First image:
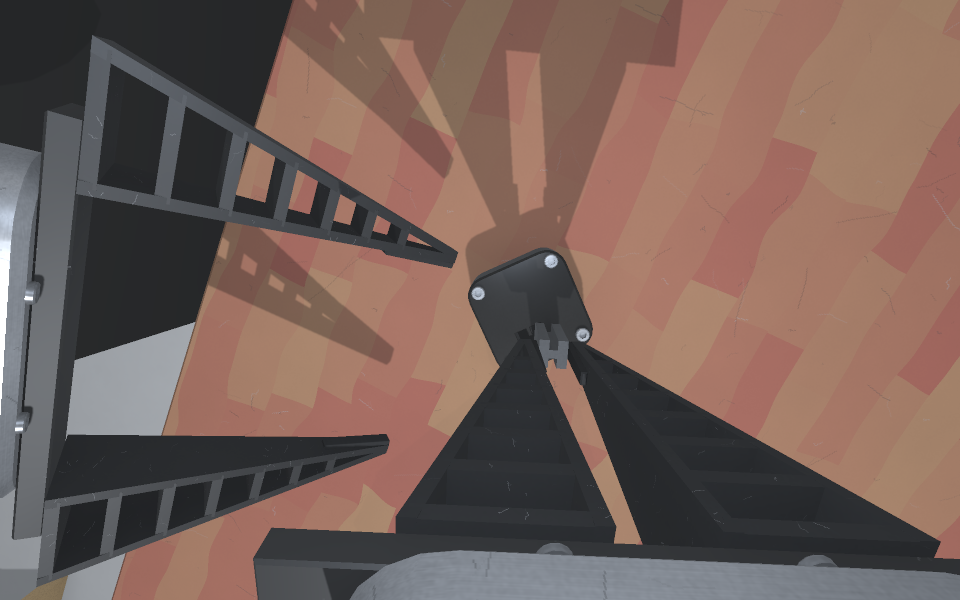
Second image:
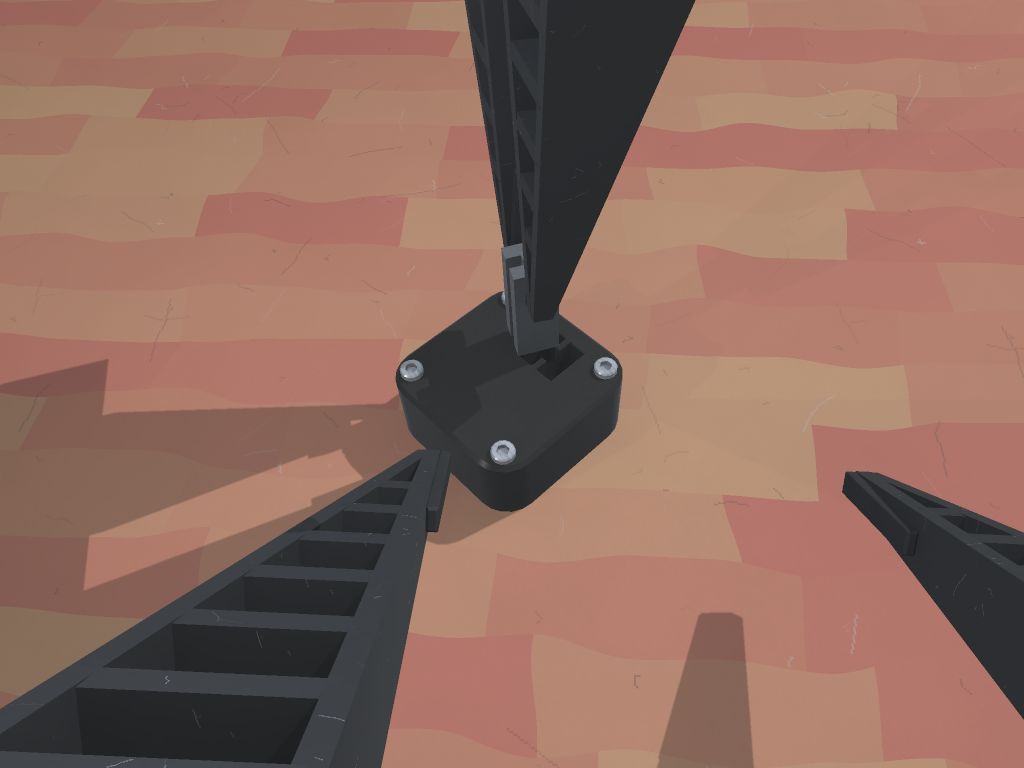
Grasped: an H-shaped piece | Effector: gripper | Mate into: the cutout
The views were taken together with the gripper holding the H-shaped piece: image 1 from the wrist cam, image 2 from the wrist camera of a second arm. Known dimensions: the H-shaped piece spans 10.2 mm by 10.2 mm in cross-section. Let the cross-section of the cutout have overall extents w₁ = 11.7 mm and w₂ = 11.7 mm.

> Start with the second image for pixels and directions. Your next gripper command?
Roll the H-shaped piece 27° counterclockwise, as seen from its tail end. Shift the H-shaped piece 4 mm right and 4 mm toward the camera. Then guide it straight in.
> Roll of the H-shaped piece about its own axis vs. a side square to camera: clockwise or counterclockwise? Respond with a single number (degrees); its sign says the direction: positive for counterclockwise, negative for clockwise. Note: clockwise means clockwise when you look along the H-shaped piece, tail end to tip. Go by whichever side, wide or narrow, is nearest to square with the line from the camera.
15
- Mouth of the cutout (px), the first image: [533, 340]
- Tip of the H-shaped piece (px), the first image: [546, 335]
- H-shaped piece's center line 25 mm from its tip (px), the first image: [552, 353]
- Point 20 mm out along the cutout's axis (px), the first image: [536, 354]
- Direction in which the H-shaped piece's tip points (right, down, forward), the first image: [0.07, -0.17, 0.98]
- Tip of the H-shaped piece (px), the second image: [532, 335]
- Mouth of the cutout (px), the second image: [550, 353]
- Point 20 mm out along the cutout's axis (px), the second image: [550, 298]
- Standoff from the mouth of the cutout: 2 mm
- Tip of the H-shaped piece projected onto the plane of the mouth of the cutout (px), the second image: [532, 340]
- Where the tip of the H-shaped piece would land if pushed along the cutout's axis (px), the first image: [546, 334]
